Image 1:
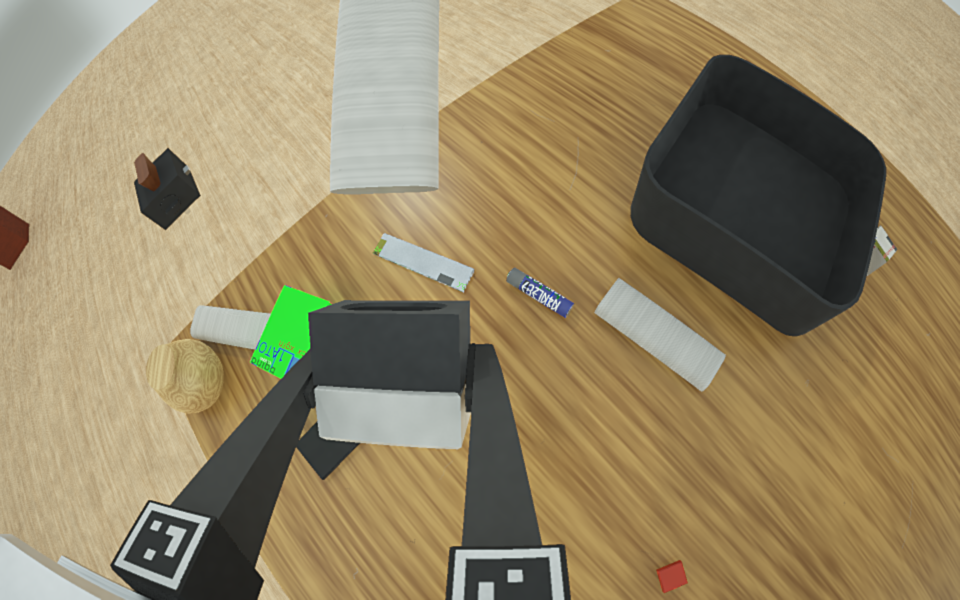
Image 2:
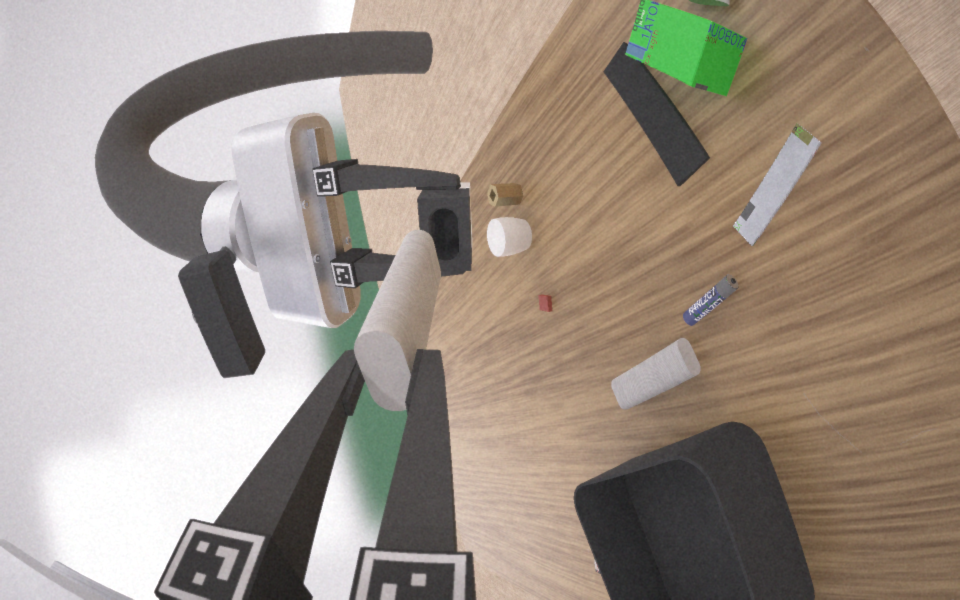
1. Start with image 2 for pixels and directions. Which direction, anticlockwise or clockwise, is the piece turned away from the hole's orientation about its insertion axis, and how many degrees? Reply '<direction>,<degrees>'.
anticlockwise,9
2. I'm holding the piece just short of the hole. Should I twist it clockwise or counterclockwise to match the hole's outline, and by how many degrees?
Clockwise, 9 degrees.
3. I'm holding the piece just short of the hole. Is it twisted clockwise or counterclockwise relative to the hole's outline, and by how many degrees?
Counterclockwise, 9 degrees.
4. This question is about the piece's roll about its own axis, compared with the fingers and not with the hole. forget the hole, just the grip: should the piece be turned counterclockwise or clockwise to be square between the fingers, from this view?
clockwise
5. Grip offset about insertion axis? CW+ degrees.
-9°
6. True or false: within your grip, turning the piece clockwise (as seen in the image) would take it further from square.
False
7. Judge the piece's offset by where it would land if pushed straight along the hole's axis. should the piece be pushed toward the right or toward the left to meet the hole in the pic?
toward the right
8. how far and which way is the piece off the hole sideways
6.9 mm left
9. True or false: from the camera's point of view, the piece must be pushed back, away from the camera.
False
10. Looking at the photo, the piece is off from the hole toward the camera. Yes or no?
No
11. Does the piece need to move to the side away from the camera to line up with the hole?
No
